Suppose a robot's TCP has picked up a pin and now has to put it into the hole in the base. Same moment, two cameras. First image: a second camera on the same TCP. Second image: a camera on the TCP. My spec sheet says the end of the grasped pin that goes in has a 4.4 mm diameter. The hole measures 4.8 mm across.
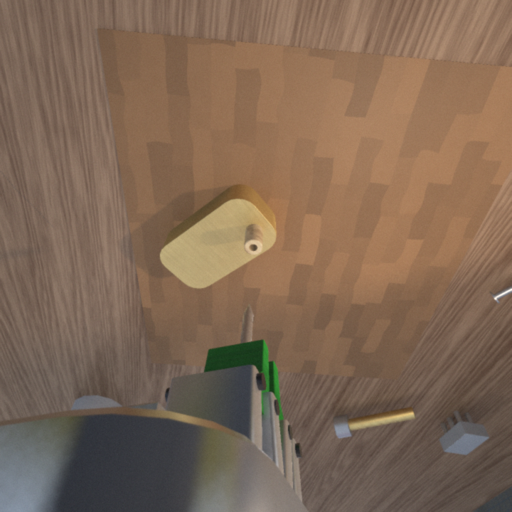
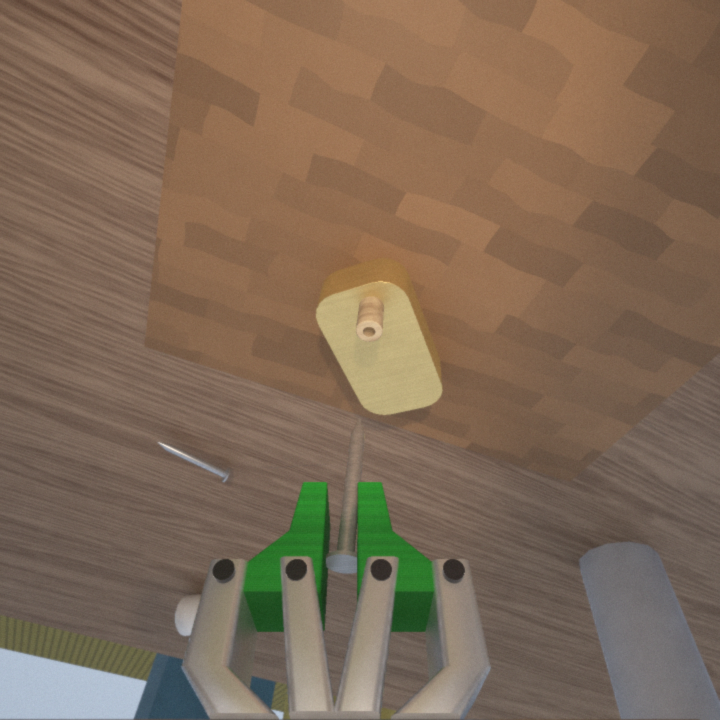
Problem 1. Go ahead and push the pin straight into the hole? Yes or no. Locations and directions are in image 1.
Yes. It's lined up and straight, so slide it straight in.
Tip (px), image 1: [249, 304]
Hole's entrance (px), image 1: [253, 247]
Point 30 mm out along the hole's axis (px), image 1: [251, 283]
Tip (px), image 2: [359, 418]
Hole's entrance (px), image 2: [369, 331]
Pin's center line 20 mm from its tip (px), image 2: [353, 472]
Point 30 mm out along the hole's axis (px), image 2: [363, 385]
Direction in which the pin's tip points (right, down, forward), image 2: [0.08, -0.66, 0.75]
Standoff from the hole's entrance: 44.6 mm
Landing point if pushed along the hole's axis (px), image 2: [368, 332]
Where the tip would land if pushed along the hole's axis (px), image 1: [252, 247]
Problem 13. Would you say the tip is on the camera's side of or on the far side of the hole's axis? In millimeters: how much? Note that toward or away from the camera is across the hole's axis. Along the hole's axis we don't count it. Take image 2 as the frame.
0.4 mm to the far side
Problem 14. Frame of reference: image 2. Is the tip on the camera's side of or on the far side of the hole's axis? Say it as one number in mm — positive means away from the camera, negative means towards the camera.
0.4
